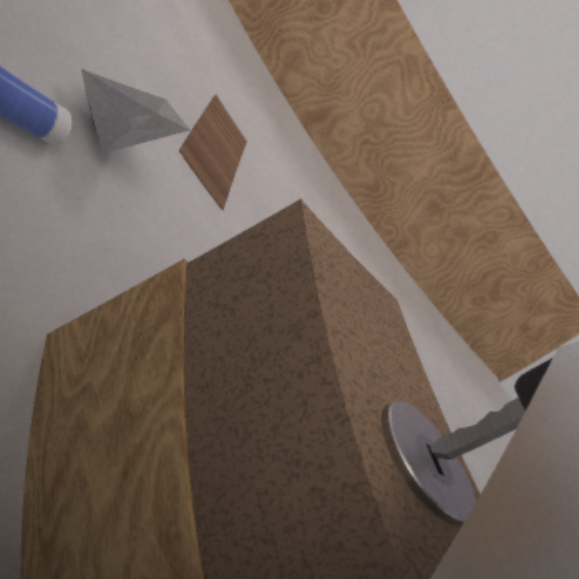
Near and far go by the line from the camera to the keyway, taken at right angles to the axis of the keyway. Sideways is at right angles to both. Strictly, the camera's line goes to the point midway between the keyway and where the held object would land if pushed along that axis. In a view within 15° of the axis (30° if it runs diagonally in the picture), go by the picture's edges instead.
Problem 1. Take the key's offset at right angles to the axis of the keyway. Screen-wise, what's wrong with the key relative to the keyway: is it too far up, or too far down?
It's too far up on the screen.
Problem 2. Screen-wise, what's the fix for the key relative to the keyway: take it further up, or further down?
Take it further down on the screen.
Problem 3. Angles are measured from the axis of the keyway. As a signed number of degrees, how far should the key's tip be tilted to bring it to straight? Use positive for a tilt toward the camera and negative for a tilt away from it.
-5°
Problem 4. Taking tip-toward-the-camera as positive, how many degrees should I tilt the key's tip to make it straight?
-5 degrees
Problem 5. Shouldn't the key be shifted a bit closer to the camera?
No
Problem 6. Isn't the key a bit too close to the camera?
Yes
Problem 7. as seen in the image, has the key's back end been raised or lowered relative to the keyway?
it's been lowered.
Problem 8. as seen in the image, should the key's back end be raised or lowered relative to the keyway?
it should be raised.
